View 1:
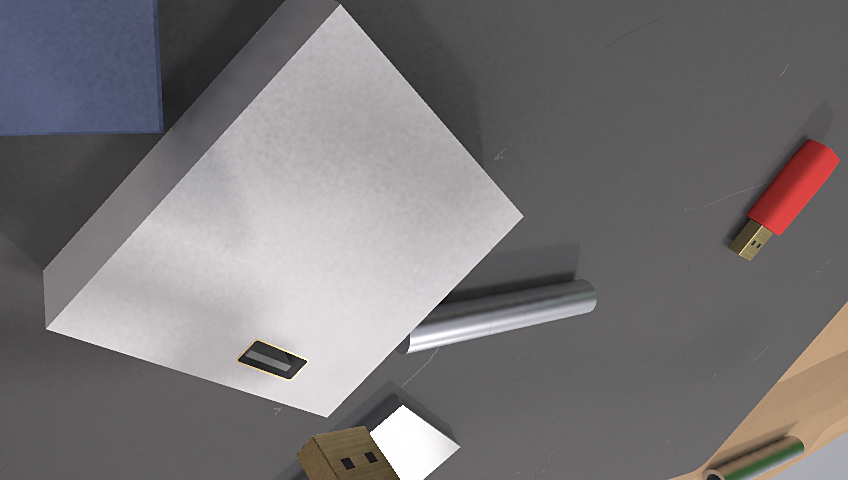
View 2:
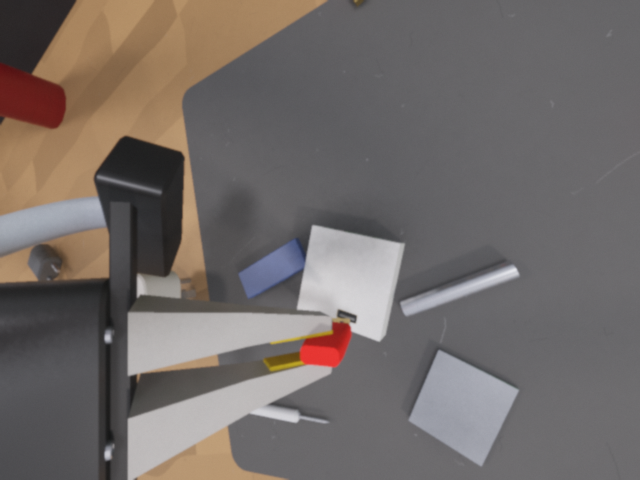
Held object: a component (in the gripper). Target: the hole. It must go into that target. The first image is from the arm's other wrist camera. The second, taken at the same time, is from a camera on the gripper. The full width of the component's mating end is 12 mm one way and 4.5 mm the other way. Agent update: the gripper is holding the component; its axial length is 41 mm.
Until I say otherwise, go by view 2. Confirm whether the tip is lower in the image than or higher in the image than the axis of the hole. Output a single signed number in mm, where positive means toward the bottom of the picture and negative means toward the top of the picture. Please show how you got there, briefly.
Tip at (338, 322), hole at (346, 316)
Gap along the axis ≈ 18.6 mm
Pushed straight in, it lands at (351, 314)
Its miss has a component of 2.6 px toward the top of the picture
Scale that way ≈ 1.7 px/mm
Offset = 2.6 / 1.7 = 1.5 mm
=> -1.5
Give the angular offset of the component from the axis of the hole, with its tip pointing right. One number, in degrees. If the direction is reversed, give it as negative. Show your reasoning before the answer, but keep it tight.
Tip at (338, 322)
30 mm back along its center line: (325, 344)
If it were straight, that would be at (311, 339)
The difference has a component of 13.6 px right
At about 2.09 px/mm, that's 13.6 / 2.09 = 6.5 mm
Its rear end leans asin(6.5 / 30) = 13° that way, so its tip points left
=> -13
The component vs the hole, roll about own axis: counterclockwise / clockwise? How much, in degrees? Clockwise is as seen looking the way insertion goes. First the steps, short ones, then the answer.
Across its tip, its midline runs from (327, 321) to (349, 322)
Matched to the hole, that would run from (327, 319) to (349, 325)
So it's rolled about 12° counterclockwise
=> 12 deg counterclockwise
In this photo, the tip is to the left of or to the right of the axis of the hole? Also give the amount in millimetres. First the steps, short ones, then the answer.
Tip at (338, 322), hole at (346, 316)
Gap along the axis ≈ 18.6 mm
Pushed straight in, it lands at (351, 314)
Its miss has a component of 4.3 px right
Scale that way ≈ 1.6 px/mm
Offset = 4.3 / 1.6 = 2.7 mm
=> 2.7 mm right
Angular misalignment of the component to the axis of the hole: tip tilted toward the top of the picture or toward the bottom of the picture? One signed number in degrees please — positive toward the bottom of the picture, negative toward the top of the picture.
-3
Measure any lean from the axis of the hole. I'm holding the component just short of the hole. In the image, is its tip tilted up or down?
Up
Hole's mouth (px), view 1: (274, 360)
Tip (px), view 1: (331, 439)
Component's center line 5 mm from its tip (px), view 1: (348, 466)
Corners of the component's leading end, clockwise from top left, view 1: (311, 434), (364, 424), (348, 443), (294, 455)
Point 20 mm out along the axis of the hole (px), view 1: (315, 453)
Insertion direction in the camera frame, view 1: [-0.49, -0.55, 0.68]
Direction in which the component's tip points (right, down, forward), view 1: [-0.59, -0.63, 0.50]
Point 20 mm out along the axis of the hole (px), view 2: (332, 325)
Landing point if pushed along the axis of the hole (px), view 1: (291, 356)
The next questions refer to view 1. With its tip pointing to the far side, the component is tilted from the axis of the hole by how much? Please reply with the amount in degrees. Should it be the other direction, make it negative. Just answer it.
-11
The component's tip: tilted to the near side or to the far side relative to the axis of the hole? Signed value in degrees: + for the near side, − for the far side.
11
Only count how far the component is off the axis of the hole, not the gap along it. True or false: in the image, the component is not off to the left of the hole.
True
